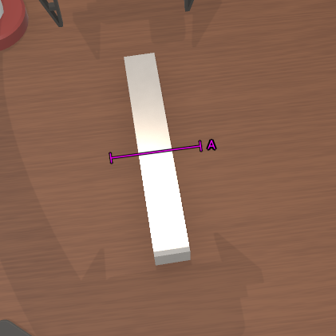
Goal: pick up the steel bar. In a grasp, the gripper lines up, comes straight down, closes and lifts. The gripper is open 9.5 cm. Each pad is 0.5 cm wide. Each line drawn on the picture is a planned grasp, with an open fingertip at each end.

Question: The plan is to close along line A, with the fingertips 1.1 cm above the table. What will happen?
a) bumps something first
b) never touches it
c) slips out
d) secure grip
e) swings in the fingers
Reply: d
